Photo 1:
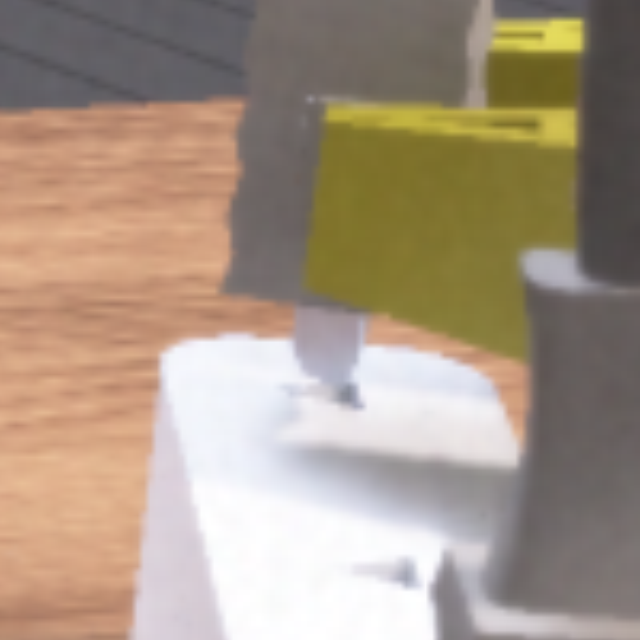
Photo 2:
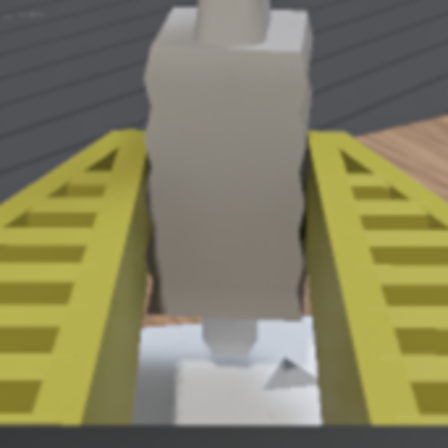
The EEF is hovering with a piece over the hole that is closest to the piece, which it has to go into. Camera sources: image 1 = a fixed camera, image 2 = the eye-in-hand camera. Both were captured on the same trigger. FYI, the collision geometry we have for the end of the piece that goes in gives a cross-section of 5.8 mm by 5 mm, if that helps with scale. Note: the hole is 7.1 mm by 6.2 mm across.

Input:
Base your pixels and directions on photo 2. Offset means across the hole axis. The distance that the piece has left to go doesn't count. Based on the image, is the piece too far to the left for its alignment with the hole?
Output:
Yes
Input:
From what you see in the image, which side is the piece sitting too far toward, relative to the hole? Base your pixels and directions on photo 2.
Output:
The left
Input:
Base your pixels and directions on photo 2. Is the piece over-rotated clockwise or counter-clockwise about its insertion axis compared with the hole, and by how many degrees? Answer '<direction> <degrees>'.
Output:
clockwise 14
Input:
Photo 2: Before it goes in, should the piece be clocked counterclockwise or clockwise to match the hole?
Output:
counterclockwise
